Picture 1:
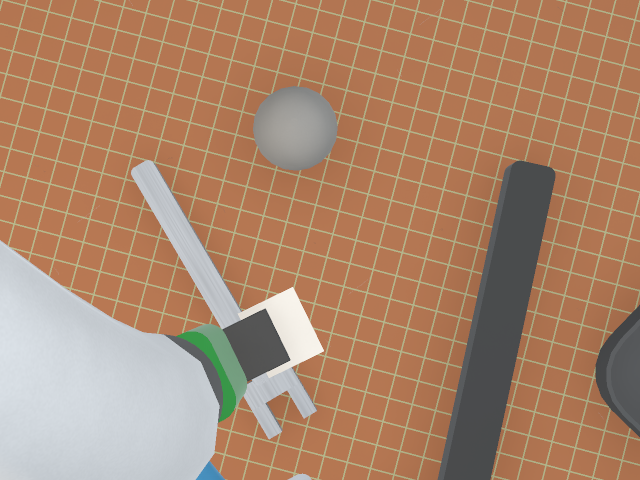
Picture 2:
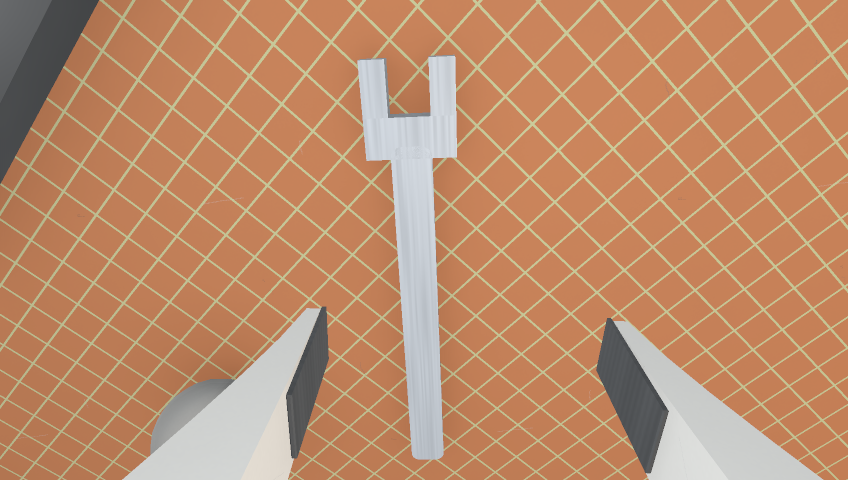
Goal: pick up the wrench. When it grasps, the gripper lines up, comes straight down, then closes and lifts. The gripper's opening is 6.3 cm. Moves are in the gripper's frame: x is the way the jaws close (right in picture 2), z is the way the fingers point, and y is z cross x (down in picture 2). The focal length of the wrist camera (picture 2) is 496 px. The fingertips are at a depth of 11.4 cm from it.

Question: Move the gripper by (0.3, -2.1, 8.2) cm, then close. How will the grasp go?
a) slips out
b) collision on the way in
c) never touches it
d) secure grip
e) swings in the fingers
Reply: b

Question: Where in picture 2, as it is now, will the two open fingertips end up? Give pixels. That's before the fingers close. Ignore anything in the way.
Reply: (377, 158) and (549, 165)

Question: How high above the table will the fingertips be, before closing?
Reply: 0.3 cm

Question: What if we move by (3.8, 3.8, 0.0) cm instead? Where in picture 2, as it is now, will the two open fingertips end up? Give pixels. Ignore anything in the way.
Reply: (477, 462) and (720, 472)

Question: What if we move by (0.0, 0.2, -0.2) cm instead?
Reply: (326, 345) and (602, 356)

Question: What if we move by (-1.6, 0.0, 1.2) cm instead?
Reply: (272, 304) and (522, 314)

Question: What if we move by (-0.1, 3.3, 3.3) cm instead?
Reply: (349, 363) and (547, 371)
